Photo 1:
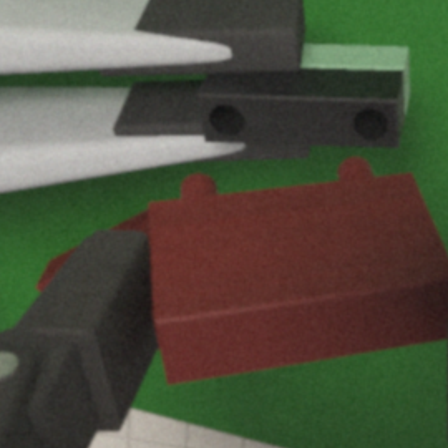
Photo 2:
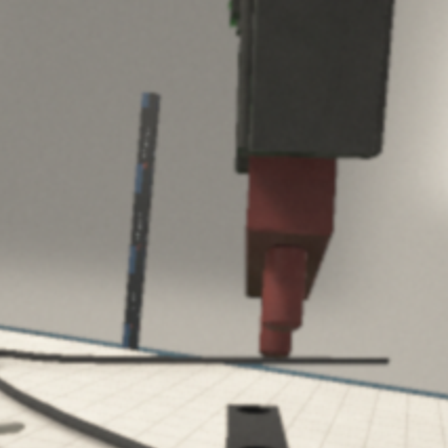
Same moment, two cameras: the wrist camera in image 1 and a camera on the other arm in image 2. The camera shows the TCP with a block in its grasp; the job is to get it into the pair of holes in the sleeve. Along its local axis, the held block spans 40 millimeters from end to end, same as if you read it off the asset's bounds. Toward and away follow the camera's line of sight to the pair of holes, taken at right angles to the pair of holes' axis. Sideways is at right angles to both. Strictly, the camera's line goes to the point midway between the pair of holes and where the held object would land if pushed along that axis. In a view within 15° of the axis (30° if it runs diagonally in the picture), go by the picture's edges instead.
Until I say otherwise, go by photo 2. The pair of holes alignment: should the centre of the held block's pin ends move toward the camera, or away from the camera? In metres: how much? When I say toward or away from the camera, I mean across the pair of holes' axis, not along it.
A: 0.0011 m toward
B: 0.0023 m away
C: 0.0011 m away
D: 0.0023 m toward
C

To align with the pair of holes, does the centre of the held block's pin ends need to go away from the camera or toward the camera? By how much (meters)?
away, 0.0011 m

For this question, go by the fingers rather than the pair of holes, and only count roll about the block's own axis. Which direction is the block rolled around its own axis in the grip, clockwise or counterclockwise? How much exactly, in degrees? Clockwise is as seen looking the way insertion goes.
clockwise, 2°

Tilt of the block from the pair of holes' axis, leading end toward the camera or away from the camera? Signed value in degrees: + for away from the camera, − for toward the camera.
-19

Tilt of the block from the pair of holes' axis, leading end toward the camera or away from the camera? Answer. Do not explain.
toward

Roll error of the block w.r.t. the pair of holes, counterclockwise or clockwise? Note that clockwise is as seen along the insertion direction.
clockwise
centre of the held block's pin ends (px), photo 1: (277, 177)
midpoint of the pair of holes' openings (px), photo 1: (298, 122)
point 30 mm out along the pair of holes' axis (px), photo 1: (263, 215)
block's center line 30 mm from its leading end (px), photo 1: (304, 288)
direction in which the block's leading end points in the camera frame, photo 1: [-0.28, -0.60, 0.75]
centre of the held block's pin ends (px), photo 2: (277, 343)
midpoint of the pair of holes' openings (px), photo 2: (255, 428)
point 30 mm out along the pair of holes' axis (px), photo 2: (263, 240)
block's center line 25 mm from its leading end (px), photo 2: (287, 187)
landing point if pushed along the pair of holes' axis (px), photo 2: (273, 431)
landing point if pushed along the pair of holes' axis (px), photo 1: (293, 136)
